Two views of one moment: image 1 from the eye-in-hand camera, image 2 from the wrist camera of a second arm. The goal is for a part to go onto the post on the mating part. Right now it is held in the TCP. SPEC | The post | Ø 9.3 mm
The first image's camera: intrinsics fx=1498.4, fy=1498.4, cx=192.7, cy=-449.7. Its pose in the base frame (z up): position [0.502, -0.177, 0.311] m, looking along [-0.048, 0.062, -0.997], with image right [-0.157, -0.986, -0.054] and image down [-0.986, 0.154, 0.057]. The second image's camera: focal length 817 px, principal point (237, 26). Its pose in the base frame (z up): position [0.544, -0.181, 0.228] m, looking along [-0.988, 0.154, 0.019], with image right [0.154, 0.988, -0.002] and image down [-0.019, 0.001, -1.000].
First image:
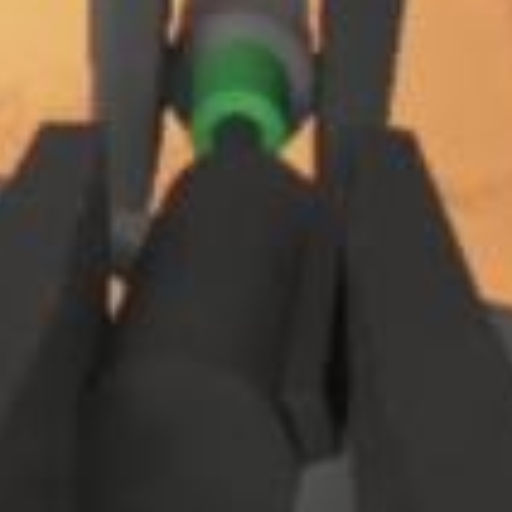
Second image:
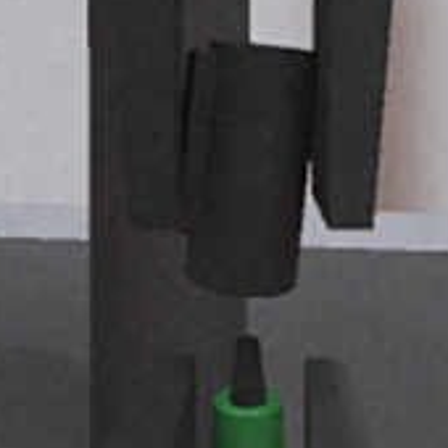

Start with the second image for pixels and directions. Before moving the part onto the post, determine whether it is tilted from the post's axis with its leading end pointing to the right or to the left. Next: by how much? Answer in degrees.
left, 6°

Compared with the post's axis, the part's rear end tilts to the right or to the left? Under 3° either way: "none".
right

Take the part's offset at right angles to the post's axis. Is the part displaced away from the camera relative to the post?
Yes

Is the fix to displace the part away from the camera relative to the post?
No
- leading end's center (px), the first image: (244, 233)
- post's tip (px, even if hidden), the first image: (234, 176)
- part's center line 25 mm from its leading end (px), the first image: (189, 432)
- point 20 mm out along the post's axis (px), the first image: (225, 308)
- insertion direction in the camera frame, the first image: [0.06, -0.03, 1.00]
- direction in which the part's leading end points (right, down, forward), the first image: [0.17, -0.03, 0.99]
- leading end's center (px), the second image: (240, 278)
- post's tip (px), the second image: (248, 339)
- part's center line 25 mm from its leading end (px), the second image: (262, 75)
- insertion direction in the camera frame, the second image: [0.00, 1.00, 0.01]
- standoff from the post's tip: 7 mm
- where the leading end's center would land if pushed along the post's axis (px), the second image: (239, 335)
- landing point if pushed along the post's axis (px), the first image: (246, 192)
